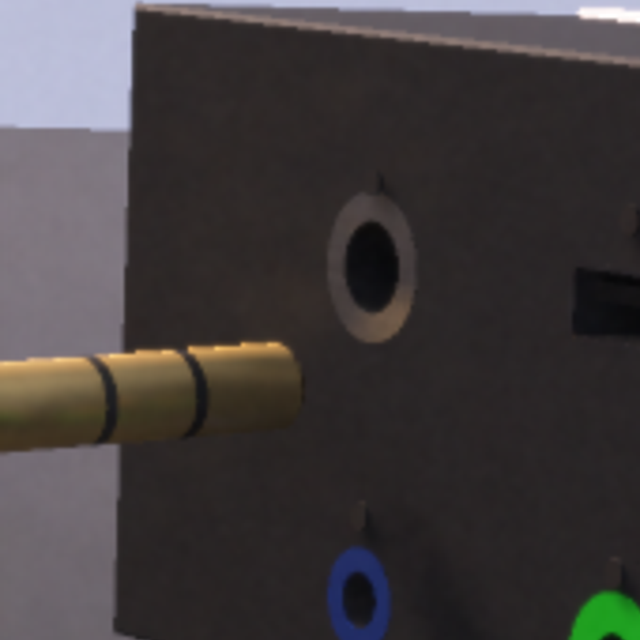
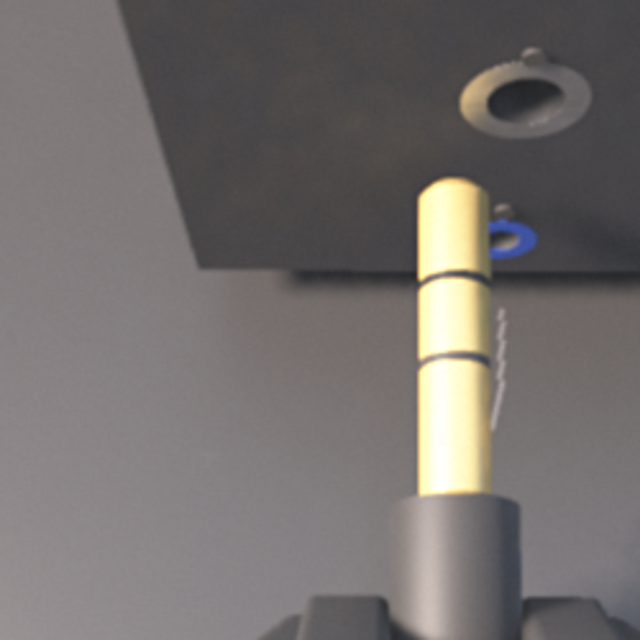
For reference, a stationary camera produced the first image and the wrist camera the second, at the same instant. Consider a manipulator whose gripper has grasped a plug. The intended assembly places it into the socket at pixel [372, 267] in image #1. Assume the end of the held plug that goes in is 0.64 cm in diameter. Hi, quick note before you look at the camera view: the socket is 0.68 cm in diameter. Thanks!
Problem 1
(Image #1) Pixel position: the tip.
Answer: [287, 385]

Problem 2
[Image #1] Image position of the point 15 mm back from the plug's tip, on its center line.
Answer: [112, 399]

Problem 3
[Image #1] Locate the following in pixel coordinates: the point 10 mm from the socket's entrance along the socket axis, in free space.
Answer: [256, 269]

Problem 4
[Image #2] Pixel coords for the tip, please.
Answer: [454, 190]

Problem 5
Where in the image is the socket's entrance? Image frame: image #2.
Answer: [525, 101]

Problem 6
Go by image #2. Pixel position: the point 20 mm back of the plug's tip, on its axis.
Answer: [455, 399]

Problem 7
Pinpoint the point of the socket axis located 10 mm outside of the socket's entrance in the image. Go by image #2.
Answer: [527, 209]

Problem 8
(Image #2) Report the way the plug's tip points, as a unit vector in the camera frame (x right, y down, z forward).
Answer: [0.01, -0.99, 0.16]

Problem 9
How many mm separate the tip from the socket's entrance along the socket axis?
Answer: 3 mm

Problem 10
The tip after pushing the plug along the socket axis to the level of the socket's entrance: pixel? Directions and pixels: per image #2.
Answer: [454, 160]

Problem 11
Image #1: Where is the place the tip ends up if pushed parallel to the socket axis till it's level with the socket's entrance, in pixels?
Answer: [323, 384]

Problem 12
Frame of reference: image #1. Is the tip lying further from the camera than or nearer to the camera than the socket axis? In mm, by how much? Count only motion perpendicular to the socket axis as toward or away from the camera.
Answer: 7 mm further

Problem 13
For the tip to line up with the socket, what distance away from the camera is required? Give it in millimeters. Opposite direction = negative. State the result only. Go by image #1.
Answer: -7

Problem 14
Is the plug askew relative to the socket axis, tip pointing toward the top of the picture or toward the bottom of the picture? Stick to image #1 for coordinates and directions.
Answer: up

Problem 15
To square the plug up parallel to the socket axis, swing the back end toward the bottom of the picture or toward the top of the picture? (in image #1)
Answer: up
